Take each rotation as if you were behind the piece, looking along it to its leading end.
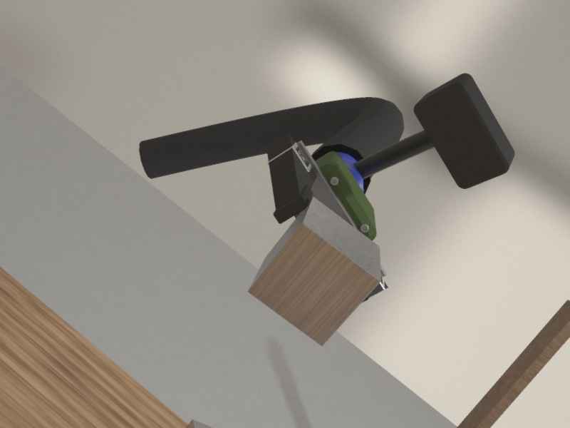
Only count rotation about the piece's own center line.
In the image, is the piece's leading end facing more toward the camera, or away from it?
Toward

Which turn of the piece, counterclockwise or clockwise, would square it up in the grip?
Counterclockwise
